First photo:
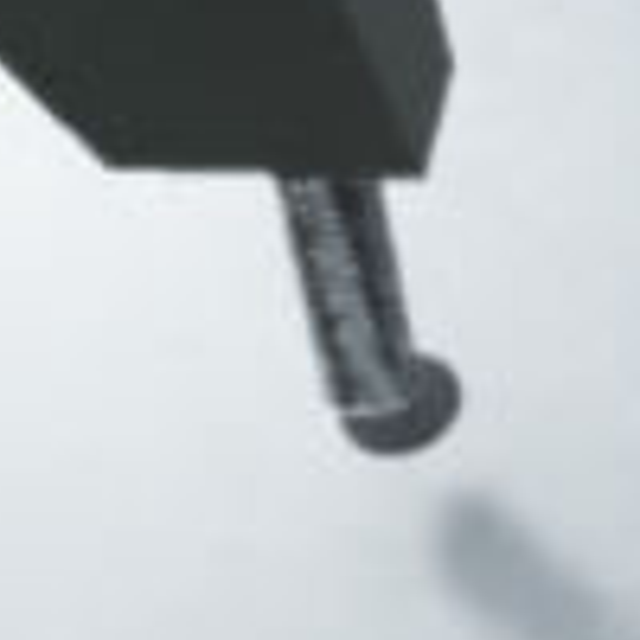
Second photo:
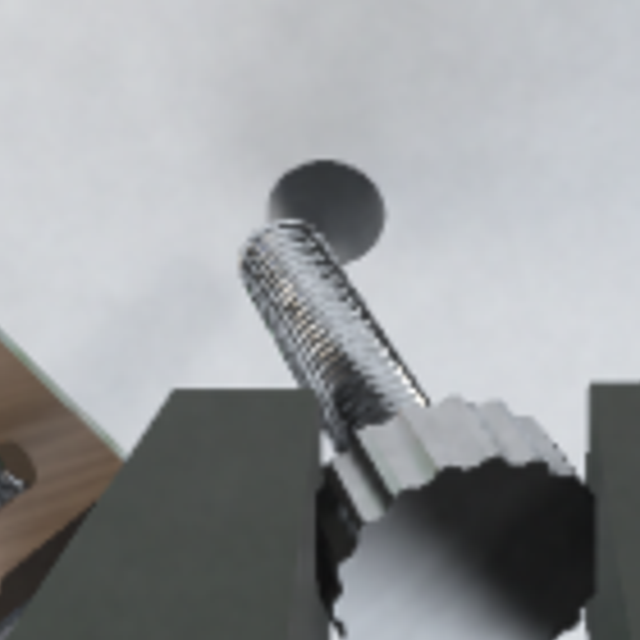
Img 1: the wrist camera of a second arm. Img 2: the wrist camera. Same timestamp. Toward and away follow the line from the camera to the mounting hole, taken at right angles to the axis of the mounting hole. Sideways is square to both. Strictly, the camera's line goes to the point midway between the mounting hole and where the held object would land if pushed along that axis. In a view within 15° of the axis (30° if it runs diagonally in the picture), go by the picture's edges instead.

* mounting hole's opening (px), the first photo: [400, 403]
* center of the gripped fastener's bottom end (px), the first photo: [371, 388]
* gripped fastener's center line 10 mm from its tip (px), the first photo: [337, 223]
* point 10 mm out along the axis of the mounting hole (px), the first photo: [347, 294]
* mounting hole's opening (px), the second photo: [326, 214]
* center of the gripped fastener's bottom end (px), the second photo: [282, 259]
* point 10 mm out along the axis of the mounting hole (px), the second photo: [317, 300]
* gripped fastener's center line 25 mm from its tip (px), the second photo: [436, 516]
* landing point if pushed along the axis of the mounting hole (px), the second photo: [287, 219]
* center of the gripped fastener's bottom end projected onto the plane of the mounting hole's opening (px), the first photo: [397, 438]

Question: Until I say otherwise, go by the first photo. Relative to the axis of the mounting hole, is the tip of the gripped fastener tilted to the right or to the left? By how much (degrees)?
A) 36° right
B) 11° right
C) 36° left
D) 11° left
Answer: D

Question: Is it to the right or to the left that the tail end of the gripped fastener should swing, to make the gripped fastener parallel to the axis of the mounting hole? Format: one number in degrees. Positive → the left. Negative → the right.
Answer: 11

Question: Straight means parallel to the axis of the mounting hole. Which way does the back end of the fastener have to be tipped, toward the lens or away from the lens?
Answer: Toward the lens

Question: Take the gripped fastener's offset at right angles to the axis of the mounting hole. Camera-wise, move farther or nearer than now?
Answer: Farther

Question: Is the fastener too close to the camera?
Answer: Yes.

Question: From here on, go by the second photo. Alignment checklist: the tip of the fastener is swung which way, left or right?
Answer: left

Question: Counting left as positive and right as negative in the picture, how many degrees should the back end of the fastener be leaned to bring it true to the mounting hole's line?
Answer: 19°
